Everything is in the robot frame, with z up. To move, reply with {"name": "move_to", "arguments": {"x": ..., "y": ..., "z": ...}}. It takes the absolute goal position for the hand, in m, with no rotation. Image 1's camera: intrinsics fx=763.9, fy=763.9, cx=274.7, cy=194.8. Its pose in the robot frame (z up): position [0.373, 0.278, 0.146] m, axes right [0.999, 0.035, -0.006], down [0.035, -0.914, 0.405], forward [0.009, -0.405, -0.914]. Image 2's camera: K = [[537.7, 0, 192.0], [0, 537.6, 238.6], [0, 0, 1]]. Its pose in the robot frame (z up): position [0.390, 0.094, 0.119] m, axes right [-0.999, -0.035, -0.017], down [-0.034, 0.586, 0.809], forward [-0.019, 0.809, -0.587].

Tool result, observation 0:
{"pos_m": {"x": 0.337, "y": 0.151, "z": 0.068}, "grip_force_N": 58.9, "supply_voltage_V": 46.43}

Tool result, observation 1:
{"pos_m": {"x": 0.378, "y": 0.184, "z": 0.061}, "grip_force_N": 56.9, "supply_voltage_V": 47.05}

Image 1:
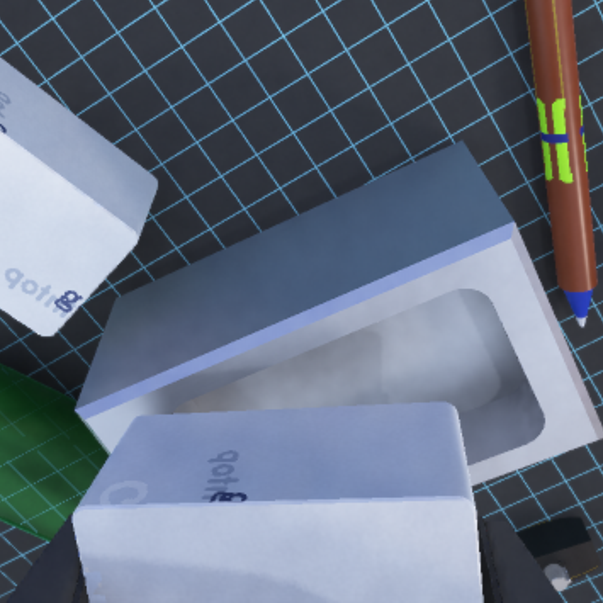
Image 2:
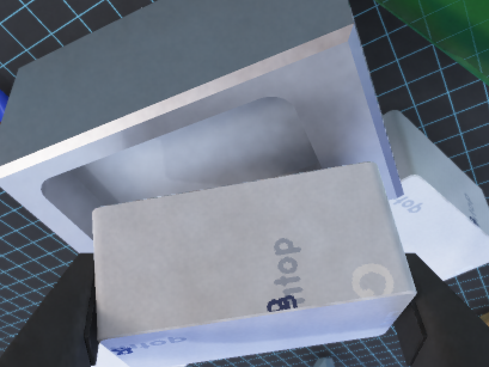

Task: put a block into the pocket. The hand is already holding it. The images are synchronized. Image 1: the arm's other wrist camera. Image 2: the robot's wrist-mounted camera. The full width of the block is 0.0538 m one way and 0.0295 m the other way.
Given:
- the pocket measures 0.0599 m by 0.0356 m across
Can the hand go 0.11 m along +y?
{"name": "move_to", "arguments": {"x": 0.378, "y": 0.294, "z": 0.061}}
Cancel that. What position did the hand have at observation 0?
{"x": 0.337, "y": 0.151, "z": 0.068}
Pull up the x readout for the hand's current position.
0.378
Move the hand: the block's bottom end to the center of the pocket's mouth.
{"name": "move_to", "arguments": {"x": 0.389, "y": 0.189, "z": 0.050}}
